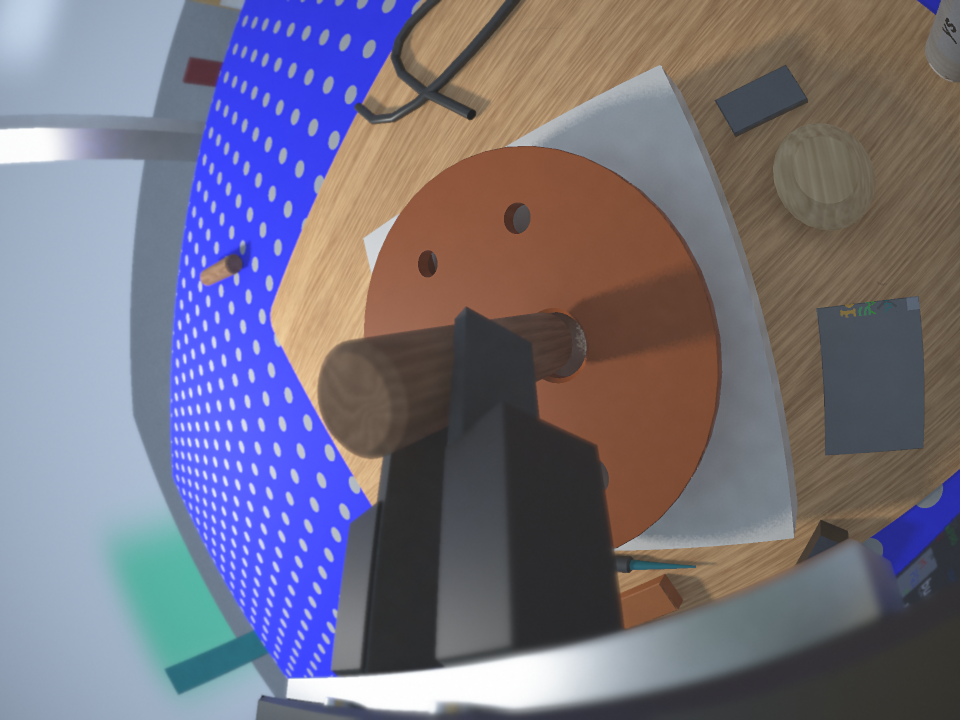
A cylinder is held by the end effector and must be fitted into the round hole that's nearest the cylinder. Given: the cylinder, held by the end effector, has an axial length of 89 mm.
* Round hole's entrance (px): (554, 345)
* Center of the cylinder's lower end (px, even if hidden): (544, 343)
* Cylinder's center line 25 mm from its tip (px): (513, 352)
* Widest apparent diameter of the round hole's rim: 67 px
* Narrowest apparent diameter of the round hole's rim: 57 px
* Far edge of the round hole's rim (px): (527, 352)
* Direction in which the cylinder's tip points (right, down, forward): [0.47, -0.14, 0.87]
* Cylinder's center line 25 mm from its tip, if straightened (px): (499, 353)
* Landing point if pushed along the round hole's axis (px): (551, 341)
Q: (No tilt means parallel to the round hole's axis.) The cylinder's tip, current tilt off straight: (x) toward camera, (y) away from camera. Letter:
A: y
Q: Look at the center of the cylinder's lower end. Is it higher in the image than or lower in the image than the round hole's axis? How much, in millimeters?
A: Higher, 2 mm
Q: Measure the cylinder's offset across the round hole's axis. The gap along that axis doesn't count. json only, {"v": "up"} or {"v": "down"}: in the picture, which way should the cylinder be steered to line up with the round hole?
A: {"v": "down"}
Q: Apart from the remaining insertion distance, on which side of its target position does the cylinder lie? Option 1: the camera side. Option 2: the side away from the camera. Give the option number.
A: 2
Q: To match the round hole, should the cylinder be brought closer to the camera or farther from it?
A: Closer
